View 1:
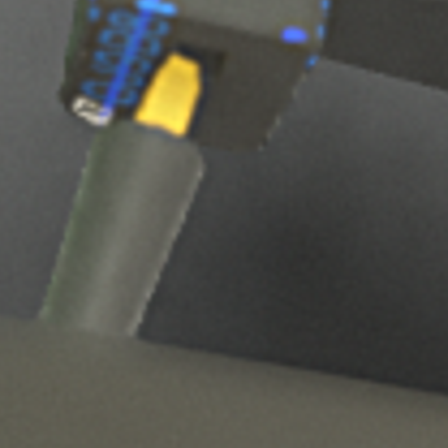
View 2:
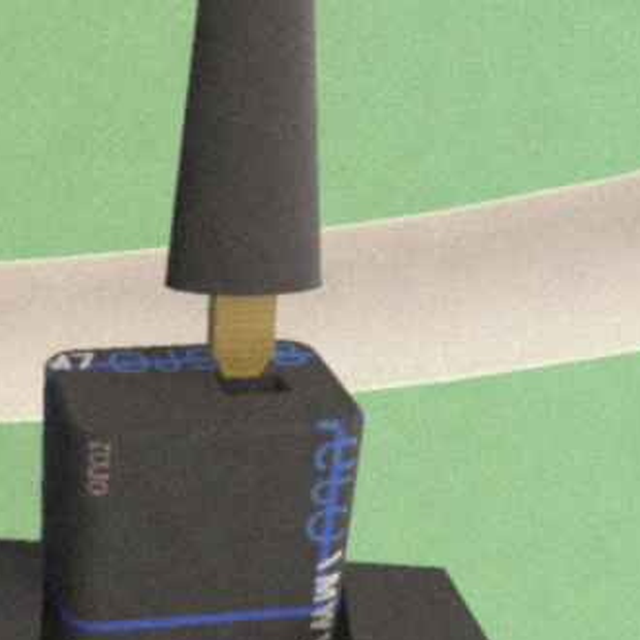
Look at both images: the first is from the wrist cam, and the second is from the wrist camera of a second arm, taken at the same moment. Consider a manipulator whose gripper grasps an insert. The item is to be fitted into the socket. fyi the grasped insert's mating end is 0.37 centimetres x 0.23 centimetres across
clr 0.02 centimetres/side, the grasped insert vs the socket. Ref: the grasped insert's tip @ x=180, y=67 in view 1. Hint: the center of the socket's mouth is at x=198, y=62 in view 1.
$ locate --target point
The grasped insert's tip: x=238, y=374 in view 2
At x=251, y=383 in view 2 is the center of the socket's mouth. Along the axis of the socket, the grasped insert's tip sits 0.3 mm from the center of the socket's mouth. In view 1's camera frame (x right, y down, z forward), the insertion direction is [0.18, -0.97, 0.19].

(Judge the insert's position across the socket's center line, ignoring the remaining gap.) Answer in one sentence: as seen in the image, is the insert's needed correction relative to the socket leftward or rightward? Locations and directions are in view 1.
Its needed correction is rightward.
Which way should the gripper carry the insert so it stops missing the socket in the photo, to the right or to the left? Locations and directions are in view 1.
It should carry it to the right.
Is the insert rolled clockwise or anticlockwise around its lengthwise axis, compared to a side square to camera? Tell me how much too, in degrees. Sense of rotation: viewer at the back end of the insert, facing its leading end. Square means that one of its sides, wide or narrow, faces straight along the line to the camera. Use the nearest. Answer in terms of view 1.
Unclear from this view: somewhere between 22° clockwise and 9° anticlockwise. I'd look again from closer, or from another side.
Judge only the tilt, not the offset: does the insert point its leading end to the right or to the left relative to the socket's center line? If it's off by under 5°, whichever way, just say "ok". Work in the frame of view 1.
Right
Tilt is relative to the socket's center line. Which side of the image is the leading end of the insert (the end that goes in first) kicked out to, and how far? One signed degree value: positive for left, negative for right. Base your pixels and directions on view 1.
-9°
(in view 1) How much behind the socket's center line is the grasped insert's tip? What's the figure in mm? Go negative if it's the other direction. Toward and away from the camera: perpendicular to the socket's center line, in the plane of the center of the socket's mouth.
1
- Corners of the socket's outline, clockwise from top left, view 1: x=181, y=43, x=228, y=53, x=214, y=81, x=168, y=70
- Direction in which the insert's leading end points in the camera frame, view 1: [0.33, -0.92, 0.20]
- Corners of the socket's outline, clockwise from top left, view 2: x=214, y=375, x=277, y=372, x=289, y=390, x=225, y=394
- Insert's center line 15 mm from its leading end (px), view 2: x=250, y=122
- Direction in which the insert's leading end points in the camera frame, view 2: [-0.01, 0.93, 0.37]
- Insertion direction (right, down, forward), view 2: [-0.03, 0.86, 0.51]
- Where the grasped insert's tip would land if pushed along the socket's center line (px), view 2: x=238, y=377
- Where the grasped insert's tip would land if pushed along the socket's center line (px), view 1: x=181, y=63
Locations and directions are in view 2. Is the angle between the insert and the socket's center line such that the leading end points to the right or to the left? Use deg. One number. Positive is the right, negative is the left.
3
